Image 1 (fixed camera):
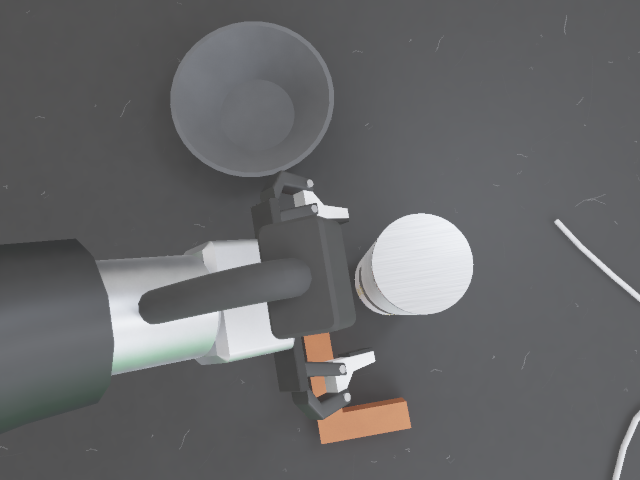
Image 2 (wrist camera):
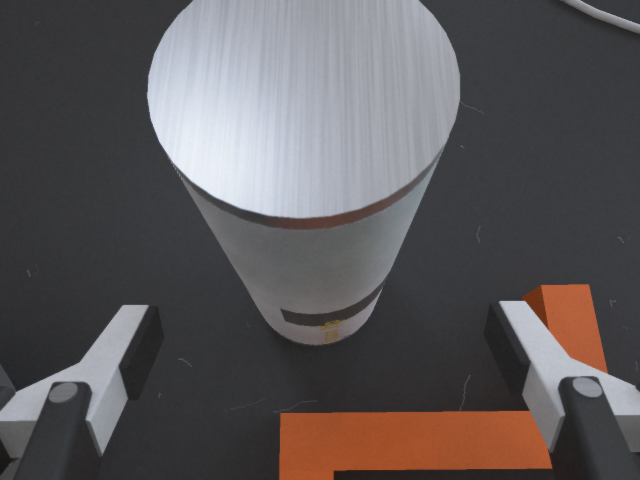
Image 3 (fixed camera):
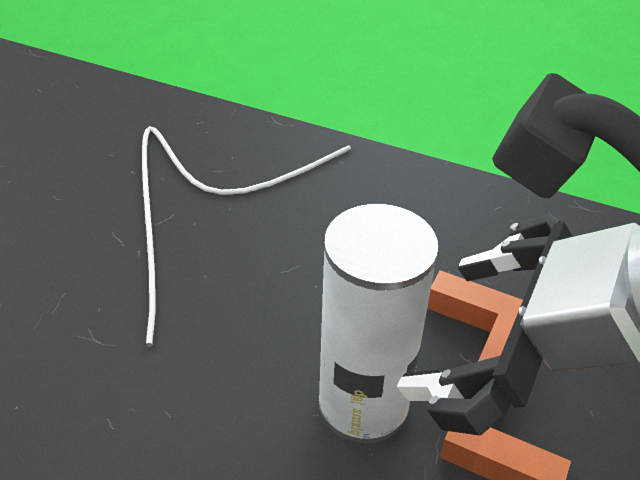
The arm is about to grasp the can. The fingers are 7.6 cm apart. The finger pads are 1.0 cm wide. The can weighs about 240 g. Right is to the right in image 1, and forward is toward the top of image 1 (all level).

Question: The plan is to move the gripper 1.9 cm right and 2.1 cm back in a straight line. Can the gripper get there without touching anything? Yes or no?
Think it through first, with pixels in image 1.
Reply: Path of the gripper's tip: (355, 284) to (387, 319)
Height above the table: 8.9 cm to 8.9 cm
After 2.1 cm, a finger hits the can at (372, 246).
Answer: No
